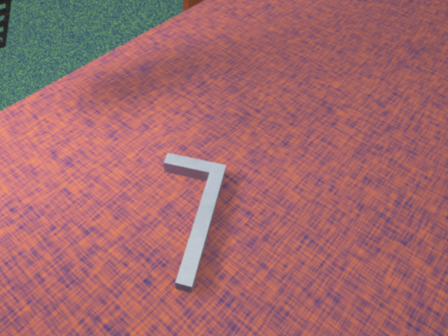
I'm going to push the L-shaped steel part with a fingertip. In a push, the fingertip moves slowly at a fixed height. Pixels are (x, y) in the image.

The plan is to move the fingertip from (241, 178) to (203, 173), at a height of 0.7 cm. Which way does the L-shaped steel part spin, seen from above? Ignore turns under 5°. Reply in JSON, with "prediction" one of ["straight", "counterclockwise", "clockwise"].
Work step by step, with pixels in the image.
In the image, it goes mostly left.
The center of mass is at (198, 205).
The push's line passes above the center of mass.
Pushing left, above the center of mass, turns it counterclockwise.
Answer: {"prediction": "counterclockwise"}
